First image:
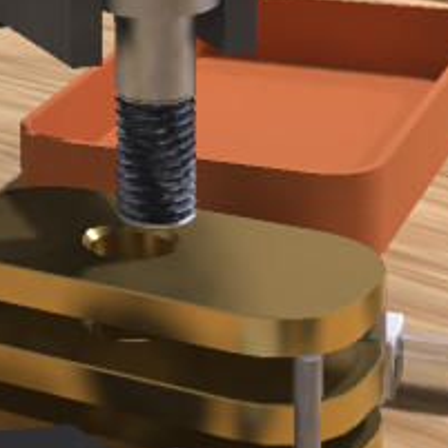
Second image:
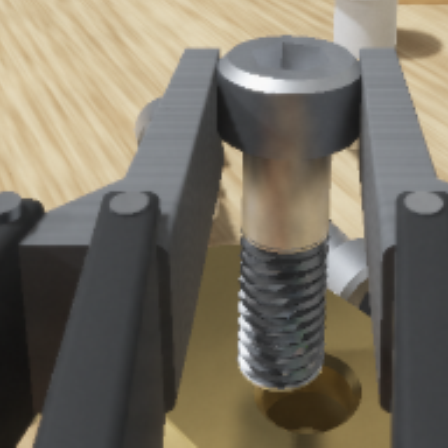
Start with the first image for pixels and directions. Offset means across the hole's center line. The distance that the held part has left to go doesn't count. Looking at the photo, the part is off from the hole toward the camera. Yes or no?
No
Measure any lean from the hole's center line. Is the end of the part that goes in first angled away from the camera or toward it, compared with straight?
away
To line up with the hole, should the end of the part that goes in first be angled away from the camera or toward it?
toward
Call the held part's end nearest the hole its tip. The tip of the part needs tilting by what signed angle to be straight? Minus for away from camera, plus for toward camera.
+3°
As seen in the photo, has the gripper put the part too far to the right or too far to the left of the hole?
It has put it too far to the right.
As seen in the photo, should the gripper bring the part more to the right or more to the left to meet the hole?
It should bring it more to the left.
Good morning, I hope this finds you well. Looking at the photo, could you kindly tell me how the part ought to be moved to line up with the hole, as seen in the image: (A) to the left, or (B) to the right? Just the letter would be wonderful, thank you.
A
